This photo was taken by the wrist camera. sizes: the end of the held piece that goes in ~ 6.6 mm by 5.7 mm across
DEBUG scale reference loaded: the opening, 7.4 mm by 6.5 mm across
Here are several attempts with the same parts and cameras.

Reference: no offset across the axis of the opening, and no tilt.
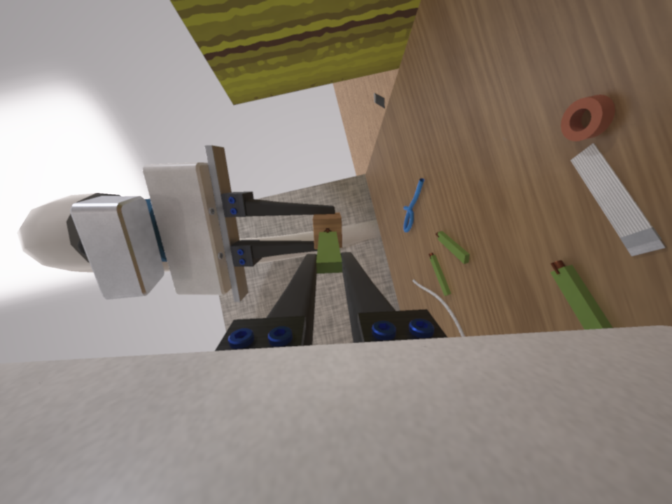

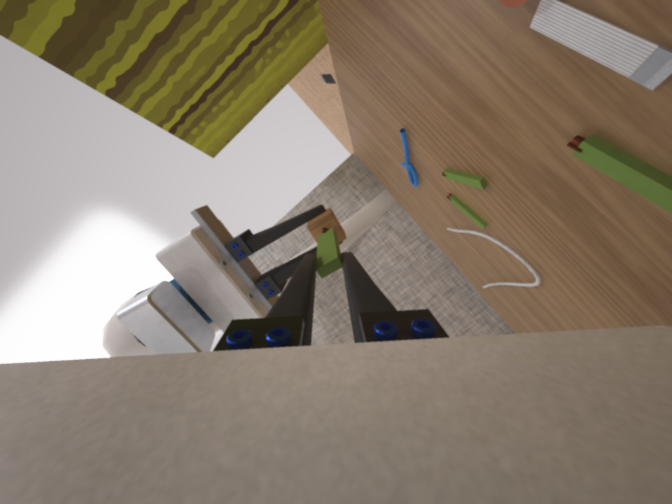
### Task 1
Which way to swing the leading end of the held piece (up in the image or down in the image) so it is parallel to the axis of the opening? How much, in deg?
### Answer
0°
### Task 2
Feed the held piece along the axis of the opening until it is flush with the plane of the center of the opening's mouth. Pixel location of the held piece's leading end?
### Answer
(327, 232)
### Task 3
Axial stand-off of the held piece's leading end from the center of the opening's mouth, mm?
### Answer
Unclear when looking along the axis: about 0 to 10 mm. A look from the side would help.

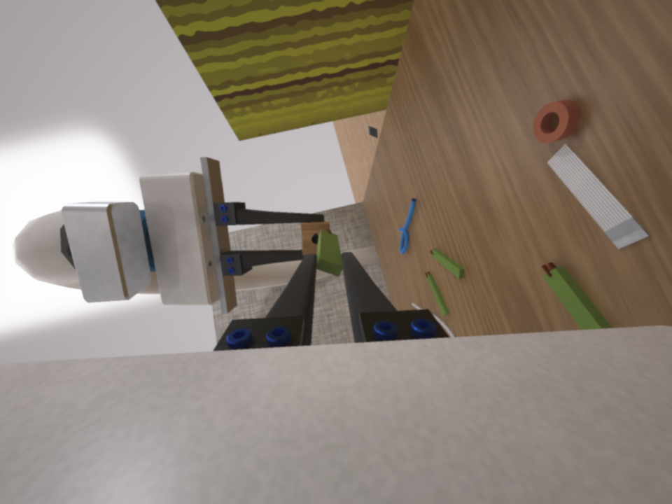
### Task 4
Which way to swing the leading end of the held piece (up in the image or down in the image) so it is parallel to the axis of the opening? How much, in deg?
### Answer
Down, 8°
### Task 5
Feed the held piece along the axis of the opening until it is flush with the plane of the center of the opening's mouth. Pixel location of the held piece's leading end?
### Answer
(327, 233)
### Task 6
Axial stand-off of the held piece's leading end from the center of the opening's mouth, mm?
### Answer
Unclear when looking along the axis: about 0 to 10 mm. A look from the side would help.
